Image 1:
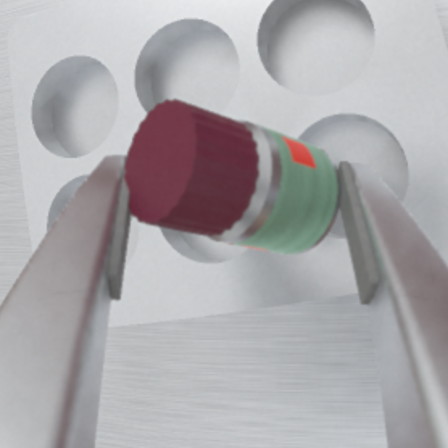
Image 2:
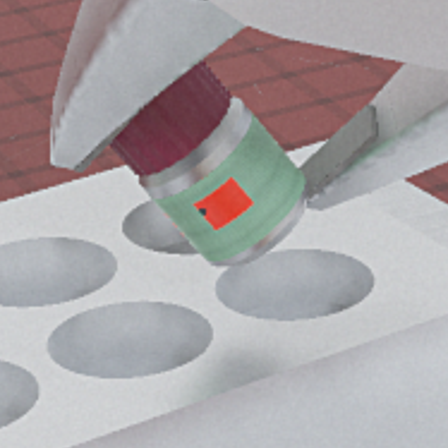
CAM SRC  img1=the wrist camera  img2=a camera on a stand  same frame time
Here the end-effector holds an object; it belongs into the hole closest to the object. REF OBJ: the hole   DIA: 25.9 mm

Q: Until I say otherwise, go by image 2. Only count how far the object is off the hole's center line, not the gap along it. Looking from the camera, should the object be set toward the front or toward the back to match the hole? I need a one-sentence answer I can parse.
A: It should be set toward the back.
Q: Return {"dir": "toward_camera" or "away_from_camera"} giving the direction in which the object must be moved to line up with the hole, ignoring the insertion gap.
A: {"dir": "away_from_camera"}
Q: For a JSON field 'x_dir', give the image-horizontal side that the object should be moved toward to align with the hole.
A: right
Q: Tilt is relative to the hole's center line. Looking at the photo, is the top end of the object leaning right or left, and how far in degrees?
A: Left, 34°
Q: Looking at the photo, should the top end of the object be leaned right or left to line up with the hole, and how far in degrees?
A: Right, 34°
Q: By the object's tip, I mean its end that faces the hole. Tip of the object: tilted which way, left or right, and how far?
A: 34° to the right
